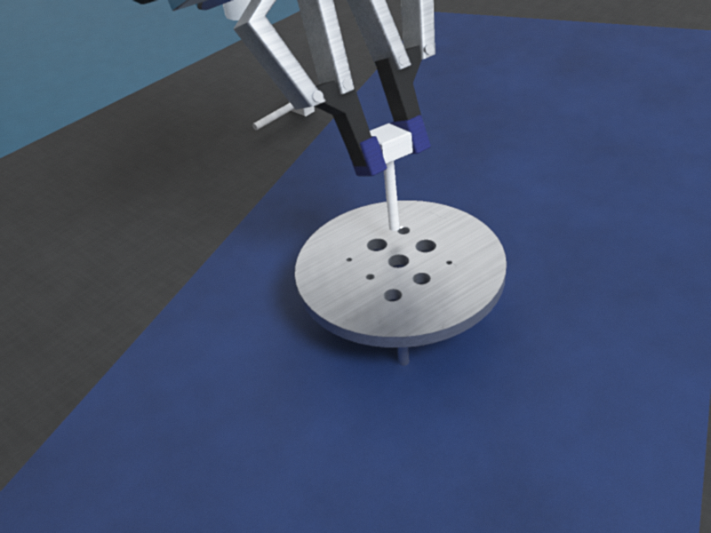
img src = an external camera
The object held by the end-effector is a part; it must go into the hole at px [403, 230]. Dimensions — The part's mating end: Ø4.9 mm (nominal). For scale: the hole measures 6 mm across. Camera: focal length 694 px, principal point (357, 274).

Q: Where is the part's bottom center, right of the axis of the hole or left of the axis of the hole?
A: Left
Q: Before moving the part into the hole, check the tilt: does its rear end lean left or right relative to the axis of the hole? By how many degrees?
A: Left, 1°
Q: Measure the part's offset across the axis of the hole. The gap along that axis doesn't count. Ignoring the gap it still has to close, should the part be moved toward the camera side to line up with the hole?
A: No
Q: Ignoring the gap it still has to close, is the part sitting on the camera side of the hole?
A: Yes
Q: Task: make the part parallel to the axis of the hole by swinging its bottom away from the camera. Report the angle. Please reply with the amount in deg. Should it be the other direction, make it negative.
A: 6
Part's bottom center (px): (394, 228)
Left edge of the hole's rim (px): (397, 230)
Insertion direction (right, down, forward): [0.09, 0.75, 0.65]
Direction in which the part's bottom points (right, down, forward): [0.11, 0.82, 0.57]
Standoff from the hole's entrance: 7 mm
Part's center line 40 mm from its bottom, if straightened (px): (389, 157)
